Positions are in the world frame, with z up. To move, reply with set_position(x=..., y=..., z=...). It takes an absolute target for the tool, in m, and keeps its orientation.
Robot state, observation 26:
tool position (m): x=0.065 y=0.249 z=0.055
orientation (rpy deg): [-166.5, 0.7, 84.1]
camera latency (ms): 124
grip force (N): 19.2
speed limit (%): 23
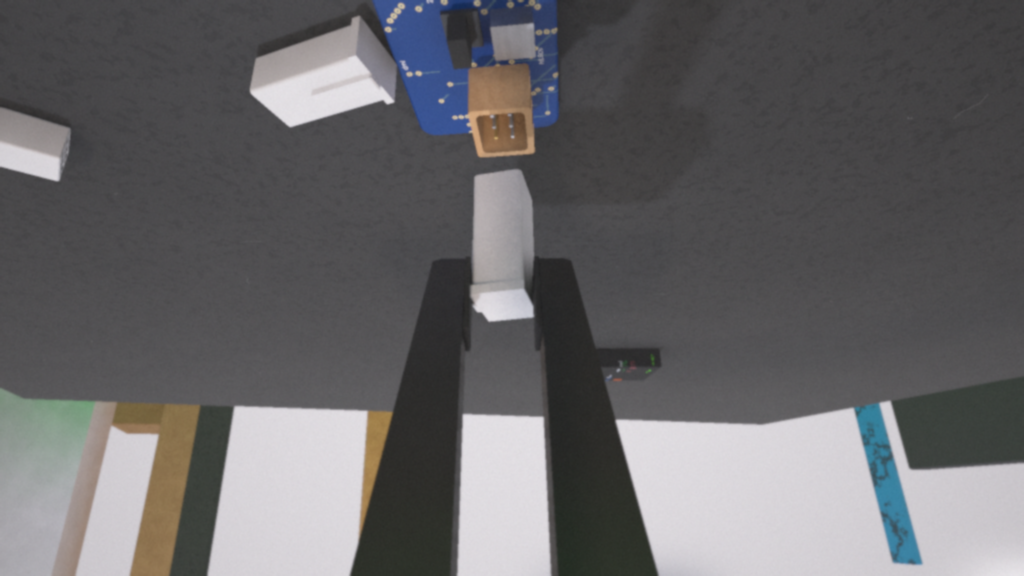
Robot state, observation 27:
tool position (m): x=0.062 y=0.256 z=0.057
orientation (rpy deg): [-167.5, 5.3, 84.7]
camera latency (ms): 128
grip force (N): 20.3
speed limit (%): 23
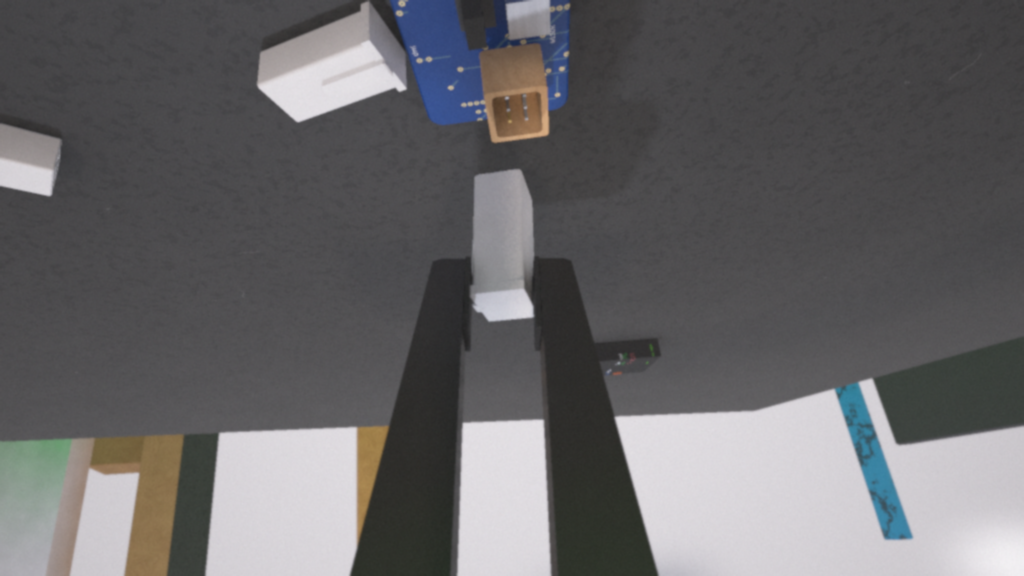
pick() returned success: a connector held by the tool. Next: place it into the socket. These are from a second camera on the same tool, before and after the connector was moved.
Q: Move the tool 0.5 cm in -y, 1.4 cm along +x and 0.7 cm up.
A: set_position(x=0.076, y=0.251, z=0.064)
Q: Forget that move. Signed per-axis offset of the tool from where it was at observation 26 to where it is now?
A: x=-0.003 y=0.007 z=0.002
